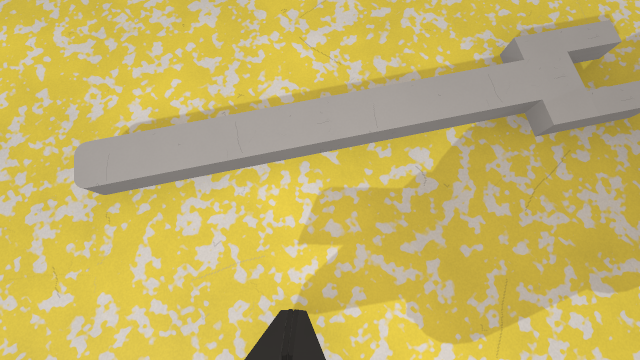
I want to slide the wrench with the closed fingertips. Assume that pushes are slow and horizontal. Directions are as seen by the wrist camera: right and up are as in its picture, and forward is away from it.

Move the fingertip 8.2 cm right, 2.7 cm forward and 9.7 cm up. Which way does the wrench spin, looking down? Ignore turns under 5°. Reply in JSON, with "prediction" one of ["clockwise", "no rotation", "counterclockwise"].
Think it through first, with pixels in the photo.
The push goes from (293, 316) to (482, 73).
In the photo, it goes mostly up.
The center of mass is at (388, 112).
The push's line passes right of the center of mass.
Pushing up, right of the center of mass, turns it counterclockwise.
Answer: {"prediction": "counterclockwise"}
